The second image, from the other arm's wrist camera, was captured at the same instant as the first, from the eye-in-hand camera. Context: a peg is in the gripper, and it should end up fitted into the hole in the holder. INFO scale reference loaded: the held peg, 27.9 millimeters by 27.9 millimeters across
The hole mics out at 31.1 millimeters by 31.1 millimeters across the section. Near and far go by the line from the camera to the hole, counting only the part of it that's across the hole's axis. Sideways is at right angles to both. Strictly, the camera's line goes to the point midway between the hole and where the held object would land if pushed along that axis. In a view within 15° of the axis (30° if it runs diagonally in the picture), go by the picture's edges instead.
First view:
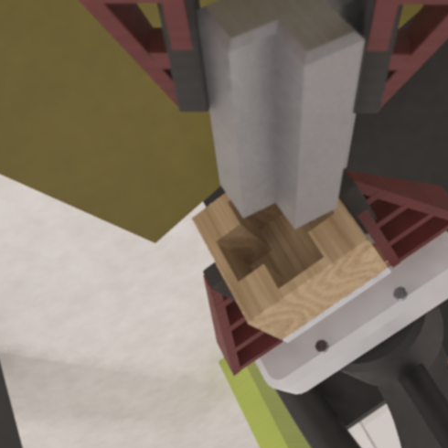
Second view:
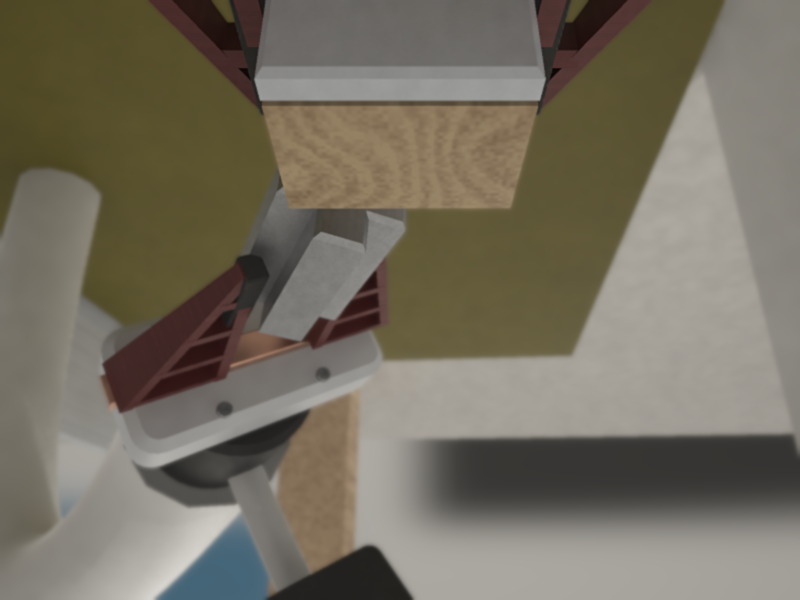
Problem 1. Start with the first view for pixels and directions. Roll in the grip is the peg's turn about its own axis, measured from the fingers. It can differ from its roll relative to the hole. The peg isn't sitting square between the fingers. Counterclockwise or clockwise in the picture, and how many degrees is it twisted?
Counterclockwise, 31.4°
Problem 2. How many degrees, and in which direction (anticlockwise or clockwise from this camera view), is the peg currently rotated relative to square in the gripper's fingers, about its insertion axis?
31.4°, anticlockwise
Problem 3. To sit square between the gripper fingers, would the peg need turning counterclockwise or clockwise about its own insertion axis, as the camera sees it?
Clockwise
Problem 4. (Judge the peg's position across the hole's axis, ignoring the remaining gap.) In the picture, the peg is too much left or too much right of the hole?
Too much right
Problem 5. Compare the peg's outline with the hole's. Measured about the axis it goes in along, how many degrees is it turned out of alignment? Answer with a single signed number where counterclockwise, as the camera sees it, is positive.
+3.2 degrees
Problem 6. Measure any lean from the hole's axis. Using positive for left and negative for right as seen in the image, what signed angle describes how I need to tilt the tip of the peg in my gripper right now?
-23.5°
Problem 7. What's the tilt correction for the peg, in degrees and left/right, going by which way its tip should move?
23.5° right
